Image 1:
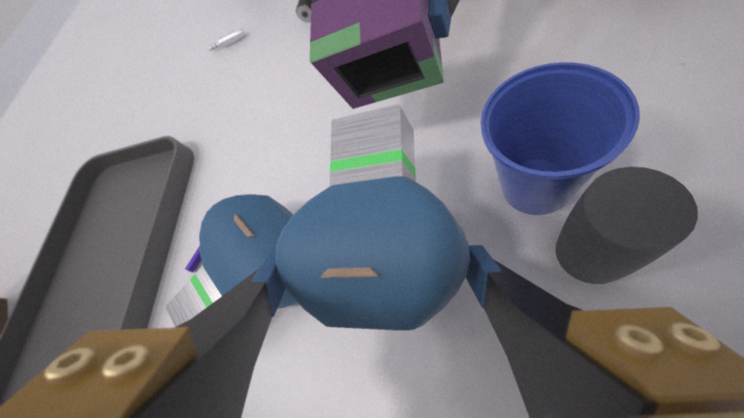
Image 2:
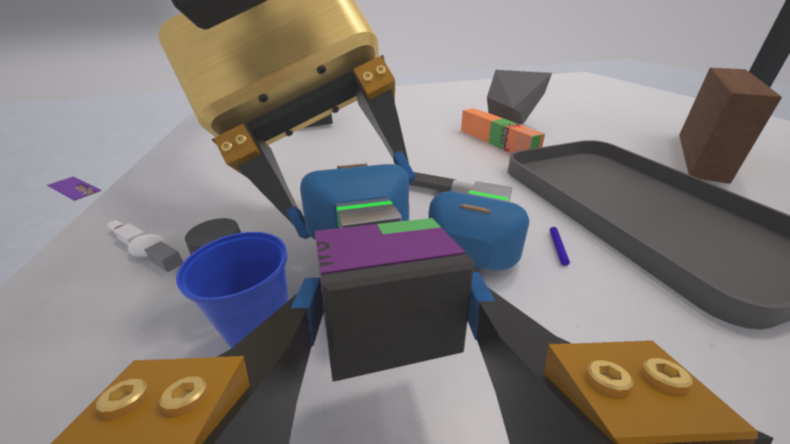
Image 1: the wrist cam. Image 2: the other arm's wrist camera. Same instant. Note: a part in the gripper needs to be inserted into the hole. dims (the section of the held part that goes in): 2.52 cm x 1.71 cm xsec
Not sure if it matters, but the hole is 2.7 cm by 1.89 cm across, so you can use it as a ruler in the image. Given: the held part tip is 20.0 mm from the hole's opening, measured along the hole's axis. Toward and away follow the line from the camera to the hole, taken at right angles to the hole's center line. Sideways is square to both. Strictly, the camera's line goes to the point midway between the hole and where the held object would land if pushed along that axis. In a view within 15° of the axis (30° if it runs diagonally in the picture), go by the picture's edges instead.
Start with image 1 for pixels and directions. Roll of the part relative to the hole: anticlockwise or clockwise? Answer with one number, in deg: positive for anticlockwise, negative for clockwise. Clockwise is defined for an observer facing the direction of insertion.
-2.1

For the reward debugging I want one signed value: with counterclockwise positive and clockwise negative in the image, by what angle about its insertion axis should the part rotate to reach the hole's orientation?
2.1°

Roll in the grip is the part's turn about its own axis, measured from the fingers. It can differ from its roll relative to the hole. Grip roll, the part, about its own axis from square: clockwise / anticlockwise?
anticlockwise

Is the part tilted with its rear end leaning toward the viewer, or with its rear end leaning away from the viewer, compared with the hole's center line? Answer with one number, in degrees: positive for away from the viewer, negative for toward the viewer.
1.3

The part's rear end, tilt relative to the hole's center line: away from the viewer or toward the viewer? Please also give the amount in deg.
away, 1.3 deg

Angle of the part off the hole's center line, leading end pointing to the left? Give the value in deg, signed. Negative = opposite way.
-1.3

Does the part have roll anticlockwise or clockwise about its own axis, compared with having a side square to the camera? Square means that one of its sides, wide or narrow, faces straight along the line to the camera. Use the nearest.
anticlockwise

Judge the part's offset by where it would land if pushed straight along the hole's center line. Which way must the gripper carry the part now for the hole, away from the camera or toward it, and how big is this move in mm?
Toward the camera, 0.9 mm.

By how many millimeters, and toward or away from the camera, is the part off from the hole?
0.9 mm away from the camera.
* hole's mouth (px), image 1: [380, 73]
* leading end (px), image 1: [373, 122]
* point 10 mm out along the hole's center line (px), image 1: [381, 96]
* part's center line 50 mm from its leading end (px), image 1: [374, 261]
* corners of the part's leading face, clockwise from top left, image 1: [333, 118], [398, 103], [411, 126], [353, 137]
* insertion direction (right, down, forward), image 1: [-0.03, -0.96, 0.26]
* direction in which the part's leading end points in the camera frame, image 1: [-0.01, -0.97, 0.24]
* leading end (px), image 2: [373, 239]
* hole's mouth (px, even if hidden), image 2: [376, 264]
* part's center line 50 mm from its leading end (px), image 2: [356, 200]
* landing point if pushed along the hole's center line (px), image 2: [385, 262]
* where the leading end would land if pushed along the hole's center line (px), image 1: [372, 75]

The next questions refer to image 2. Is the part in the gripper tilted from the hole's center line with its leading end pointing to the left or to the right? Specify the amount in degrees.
left, 1.3 deg

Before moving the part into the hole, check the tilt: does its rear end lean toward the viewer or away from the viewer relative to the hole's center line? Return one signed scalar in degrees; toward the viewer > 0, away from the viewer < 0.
-1.2

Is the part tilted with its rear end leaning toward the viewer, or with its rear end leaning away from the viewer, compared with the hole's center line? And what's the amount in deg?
away, 1.2 deg
